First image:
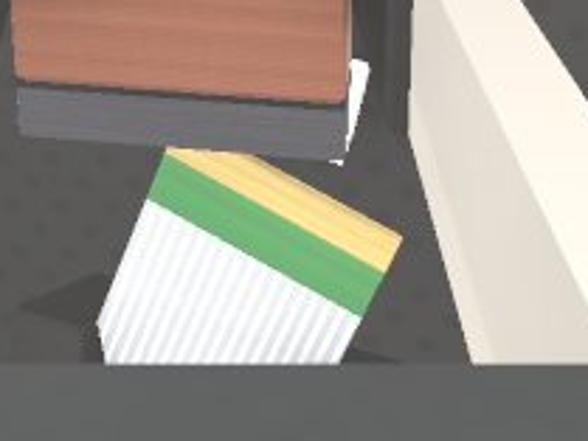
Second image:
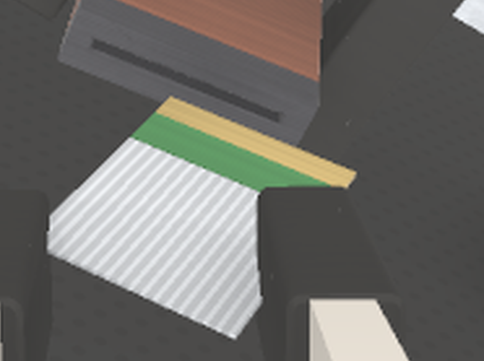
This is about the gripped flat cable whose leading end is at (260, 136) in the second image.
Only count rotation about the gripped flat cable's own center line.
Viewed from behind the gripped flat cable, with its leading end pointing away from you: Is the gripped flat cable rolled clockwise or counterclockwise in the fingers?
Clockwise

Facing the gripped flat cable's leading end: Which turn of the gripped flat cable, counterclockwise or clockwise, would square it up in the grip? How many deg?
11° clockwise

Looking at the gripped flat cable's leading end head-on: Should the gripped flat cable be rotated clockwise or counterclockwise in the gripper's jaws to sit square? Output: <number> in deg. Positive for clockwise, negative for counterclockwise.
11
